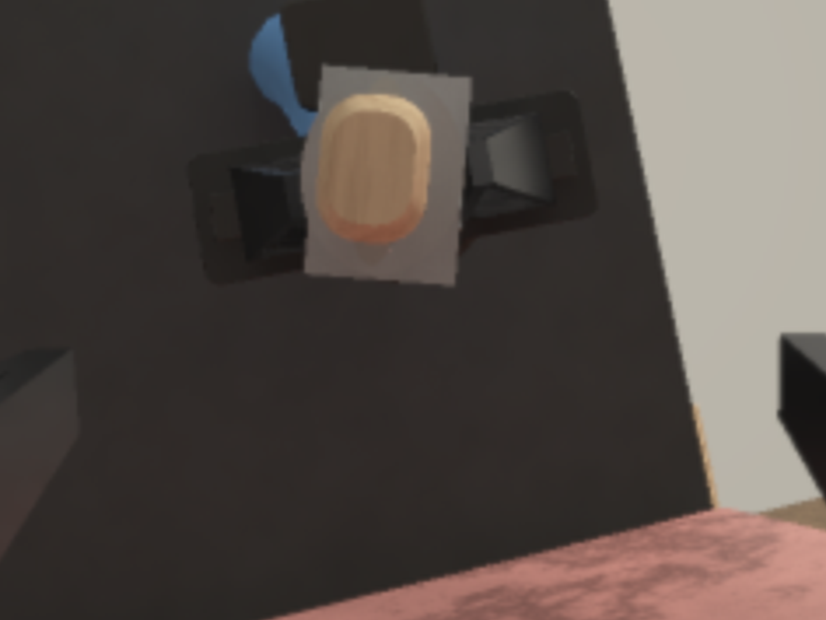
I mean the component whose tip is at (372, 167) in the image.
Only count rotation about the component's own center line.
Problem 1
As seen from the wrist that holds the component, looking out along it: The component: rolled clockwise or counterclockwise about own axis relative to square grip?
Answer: counterclockwise
